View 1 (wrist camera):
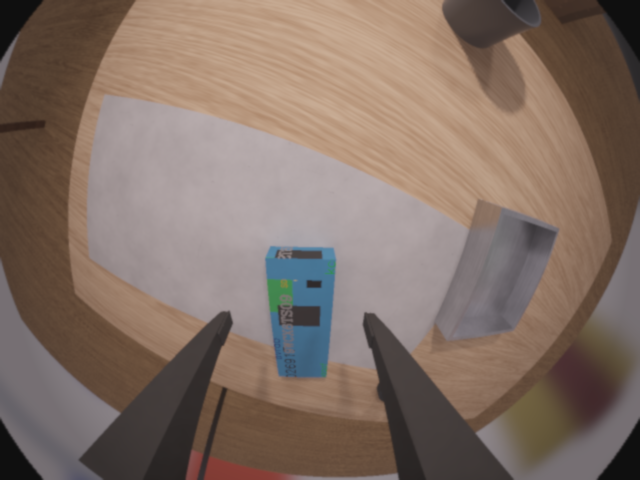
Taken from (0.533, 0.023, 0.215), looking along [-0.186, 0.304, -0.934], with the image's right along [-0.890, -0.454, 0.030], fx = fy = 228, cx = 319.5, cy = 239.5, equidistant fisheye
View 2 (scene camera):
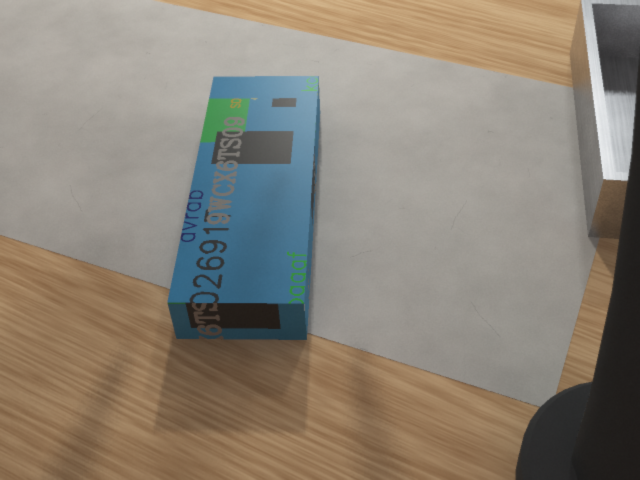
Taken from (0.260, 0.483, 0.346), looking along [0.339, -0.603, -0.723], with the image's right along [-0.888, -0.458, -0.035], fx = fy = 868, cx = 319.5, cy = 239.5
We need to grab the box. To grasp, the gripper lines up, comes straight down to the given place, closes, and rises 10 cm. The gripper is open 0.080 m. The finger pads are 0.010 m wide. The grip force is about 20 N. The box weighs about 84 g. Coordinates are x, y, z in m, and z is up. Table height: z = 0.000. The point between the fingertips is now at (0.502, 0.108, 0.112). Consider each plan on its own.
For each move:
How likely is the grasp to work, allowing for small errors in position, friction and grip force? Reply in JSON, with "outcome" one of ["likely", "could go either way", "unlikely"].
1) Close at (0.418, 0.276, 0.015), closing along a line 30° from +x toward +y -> {"outcome": "unlikely"}
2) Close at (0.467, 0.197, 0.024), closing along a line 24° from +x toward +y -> {"outcome": "likely"}
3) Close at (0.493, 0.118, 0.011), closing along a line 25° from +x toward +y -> {"outcome": "likely"}
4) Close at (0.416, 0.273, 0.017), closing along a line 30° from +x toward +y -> {"outcome": "unlikely"}
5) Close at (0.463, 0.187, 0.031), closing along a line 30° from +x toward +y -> {"outcome": "unlikely"}
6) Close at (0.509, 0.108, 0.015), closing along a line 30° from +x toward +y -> {"outcome": "could go either way"}
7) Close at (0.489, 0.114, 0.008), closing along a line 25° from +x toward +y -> {"outcome": "unlikely"}
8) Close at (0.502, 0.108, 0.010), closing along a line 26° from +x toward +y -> {"outcome": "likely"}
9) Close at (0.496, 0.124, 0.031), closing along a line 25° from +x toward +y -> {"outcome": "unlikely"}
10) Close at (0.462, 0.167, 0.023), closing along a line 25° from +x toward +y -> {"outcome": "unlikely"}
